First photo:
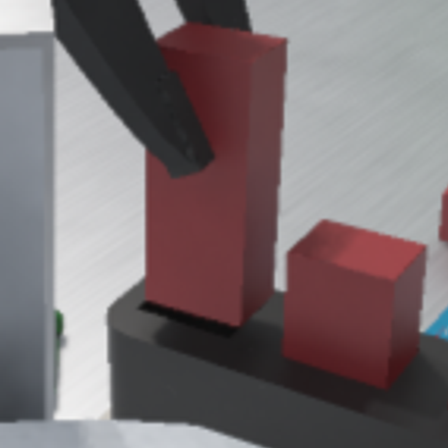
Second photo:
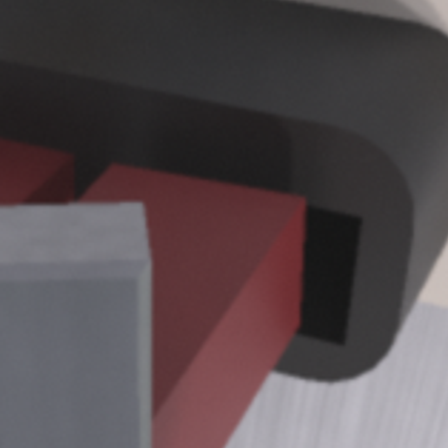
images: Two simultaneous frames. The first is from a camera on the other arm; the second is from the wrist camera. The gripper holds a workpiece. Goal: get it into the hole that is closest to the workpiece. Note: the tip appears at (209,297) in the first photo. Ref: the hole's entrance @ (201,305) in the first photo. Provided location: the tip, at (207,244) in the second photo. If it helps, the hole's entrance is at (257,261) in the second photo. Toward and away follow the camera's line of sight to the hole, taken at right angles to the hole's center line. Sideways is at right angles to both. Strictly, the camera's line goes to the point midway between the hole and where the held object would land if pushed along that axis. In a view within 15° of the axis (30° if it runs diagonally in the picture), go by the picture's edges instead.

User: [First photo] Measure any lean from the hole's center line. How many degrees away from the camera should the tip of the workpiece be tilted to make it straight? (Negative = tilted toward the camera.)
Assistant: 2°
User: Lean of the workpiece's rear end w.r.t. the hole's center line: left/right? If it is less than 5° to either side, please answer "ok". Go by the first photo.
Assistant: ok
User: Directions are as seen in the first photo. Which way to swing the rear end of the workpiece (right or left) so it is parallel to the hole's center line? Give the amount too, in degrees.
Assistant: 1° left
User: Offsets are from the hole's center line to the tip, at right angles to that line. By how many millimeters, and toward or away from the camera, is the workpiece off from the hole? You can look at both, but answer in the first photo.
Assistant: 6.7 mm toward the camera.
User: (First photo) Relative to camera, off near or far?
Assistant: Near
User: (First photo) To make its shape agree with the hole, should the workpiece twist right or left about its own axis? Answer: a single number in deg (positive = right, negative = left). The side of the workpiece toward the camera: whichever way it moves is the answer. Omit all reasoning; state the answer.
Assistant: -3
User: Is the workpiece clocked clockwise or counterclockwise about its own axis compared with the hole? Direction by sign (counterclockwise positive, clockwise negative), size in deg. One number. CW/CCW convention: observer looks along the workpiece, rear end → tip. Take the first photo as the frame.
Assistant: 3
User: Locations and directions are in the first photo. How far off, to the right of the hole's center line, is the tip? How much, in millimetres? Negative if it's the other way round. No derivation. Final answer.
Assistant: 2.1
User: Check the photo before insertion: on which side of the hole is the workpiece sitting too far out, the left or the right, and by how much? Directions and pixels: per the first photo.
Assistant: The right, 2.1 mm
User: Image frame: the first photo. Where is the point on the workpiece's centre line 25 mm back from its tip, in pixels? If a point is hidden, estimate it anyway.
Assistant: (212,209)
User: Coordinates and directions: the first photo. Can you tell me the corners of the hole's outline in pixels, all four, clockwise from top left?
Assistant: (135,308), (175,275), (266,302), (228,338)
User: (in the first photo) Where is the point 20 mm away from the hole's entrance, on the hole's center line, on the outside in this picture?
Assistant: (201,239)
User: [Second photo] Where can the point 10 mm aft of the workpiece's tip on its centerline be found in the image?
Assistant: (179,281)
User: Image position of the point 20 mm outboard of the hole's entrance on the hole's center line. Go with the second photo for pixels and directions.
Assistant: (206,331)
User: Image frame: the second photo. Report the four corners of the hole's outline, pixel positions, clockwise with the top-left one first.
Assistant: (168,174), (362,217), (344,346), (162,301)
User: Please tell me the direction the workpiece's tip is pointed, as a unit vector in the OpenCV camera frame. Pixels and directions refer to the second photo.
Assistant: [0.39, -0.59, 0.71]
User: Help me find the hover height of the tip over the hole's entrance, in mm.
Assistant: 6.6
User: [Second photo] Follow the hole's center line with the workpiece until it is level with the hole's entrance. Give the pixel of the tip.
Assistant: (224,223)
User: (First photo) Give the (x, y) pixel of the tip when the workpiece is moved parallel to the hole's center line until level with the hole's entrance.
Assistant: (209,319)
